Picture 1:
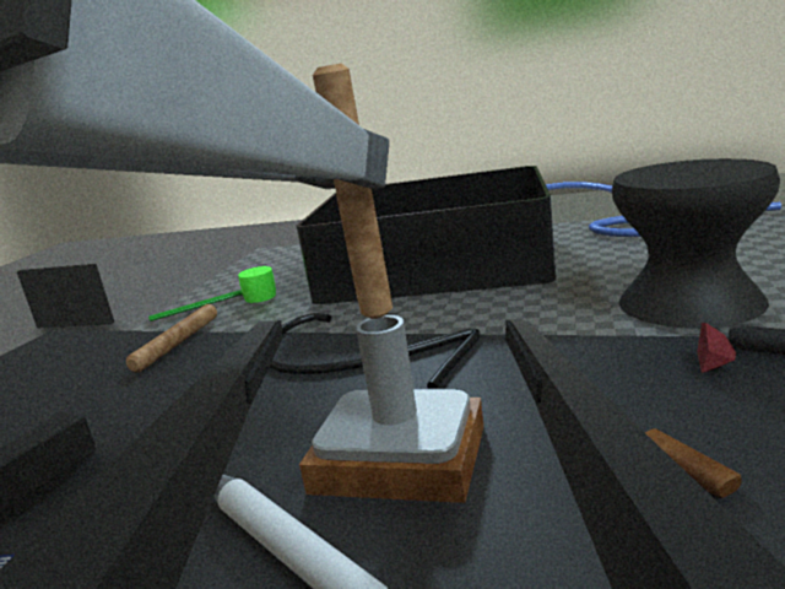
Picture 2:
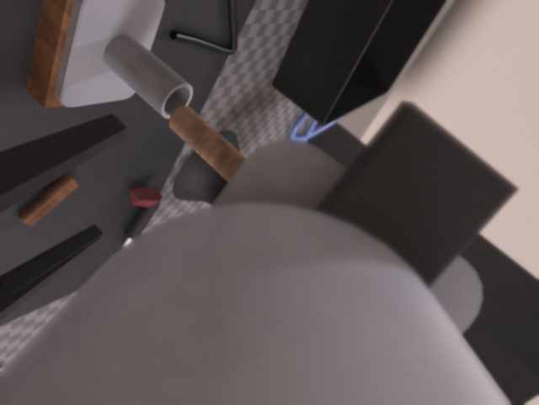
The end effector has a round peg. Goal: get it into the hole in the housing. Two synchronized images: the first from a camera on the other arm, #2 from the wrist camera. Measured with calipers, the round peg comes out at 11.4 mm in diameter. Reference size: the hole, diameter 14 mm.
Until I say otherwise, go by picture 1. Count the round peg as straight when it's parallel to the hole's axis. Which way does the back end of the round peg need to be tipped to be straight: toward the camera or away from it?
The back end needs to be tipped away from the camera.
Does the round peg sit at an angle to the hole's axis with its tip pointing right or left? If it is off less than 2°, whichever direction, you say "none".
none
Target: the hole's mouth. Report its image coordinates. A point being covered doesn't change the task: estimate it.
(379, 324)
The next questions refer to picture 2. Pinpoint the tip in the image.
(177, 114)
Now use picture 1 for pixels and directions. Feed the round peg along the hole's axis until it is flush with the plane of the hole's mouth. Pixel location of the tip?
(379, 329)
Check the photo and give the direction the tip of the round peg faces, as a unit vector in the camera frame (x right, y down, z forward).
[0.16, 0.92, 0.37]
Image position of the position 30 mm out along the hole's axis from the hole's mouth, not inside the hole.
(366, 244)
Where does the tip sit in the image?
(377, 314)
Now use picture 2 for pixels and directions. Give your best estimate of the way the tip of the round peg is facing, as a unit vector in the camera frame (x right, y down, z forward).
[-0.70, -0.65, 0.29]
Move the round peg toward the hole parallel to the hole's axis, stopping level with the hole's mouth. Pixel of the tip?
(167, 106)
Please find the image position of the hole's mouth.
(177, 101)
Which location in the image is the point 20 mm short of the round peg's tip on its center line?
(210, 145)
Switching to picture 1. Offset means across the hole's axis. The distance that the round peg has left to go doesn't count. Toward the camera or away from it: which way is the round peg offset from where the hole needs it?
Toward
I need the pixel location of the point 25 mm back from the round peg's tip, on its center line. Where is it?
(364, 247)
